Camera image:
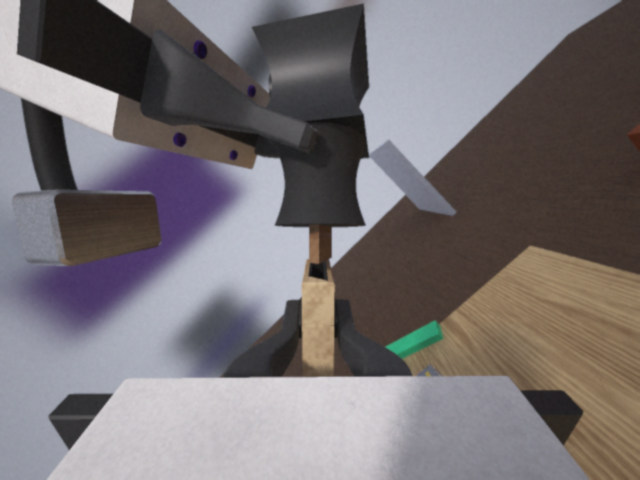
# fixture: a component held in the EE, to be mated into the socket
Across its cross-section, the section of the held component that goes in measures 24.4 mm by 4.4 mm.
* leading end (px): [320, 260]
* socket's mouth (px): [317, 268]
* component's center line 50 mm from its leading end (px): [320, 129]
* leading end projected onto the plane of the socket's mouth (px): [320, 267]

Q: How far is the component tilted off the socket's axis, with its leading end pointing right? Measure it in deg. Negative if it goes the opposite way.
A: 0

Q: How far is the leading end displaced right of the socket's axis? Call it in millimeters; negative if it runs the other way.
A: 1.1

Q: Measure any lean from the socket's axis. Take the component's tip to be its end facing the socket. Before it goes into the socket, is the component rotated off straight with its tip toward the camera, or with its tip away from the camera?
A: It's rotated with its tip toward the camera.

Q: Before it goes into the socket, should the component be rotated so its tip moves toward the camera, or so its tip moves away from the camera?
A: It should be rotated so its tip moves away from the camera.

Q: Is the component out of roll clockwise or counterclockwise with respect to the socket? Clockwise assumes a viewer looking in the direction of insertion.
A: clockwise

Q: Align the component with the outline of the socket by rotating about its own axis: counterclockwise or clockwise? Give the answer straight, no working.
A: counterclockwise

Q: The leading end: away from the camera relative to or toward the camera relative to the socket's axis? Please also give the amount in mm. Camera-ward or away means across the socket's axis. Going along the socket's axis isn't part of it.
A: away, 1.8 mm
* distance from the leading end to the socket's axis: 2.1 mm
